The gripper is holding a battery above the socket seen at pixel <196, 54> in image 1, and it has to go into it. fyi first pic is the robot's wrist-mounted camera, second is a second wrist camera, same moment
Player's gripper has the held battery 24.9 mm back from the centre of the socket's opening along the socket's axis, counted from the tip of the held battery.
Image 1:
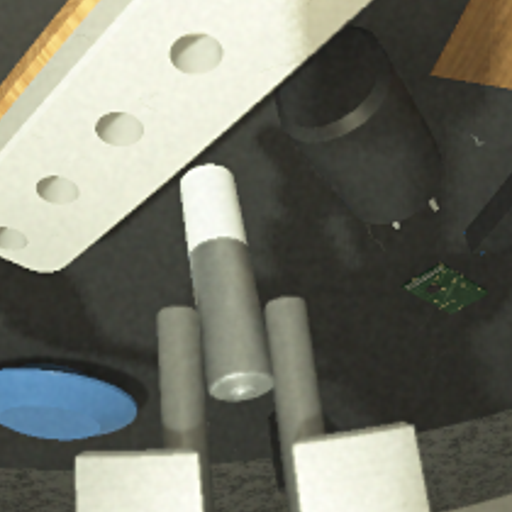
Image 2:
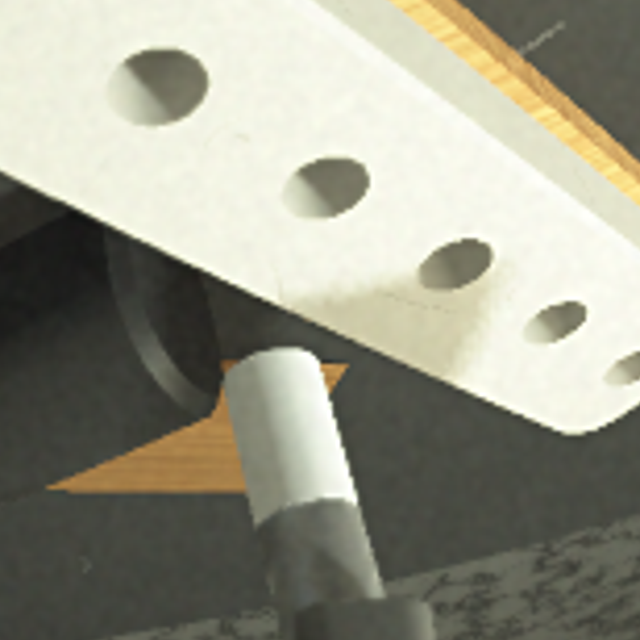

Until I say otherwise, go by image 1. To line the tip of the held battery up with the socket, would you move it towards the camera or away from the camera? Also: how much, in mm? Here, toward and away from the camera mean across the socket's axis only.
12.3 mm towards
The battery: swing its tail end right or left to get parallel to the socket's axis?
left
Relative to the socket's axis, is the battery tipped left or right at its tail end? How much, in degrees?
4° right
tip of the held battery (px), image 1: [206, 181]
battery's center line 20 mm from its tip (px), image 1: [220, 265]
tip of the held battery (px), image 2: [270, 372]
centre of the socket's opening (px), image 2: [326, 189]
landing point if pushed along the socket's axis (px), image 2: [227, 202]
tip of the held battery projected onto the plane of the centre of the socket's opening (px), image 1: [201, 97]
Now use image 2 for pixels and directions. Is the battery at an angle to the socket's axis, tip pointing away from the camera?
no
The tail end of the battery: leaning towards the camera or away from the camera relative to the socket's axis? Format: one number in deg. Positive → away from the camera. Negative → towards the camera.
4
